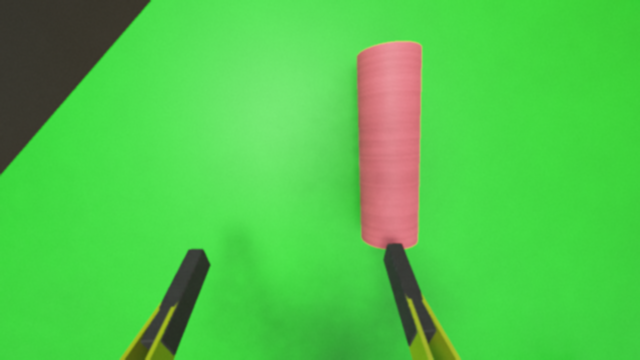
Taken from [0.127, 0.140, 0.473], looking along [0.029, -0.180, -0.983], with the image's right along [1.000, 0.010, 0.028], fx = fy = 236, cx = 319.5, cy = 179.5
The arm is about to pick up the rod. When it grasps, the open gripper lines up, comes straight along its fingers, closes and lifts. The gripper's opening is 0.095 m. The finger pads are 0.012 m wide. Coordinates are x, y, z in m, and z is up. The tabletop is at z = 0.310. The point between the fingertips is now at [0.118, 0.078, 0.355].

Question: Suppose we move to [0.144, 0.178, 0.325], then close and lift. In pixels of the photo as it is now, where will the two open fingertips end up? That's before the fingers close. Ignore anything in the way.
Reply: [261, 73] and [421, 71]

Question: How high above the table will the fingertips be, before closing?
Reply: 0.015 m

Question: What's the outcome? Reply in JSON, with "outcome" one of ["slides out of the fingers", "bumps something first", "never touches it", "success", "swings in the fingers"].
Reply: {"outcome": "success"}
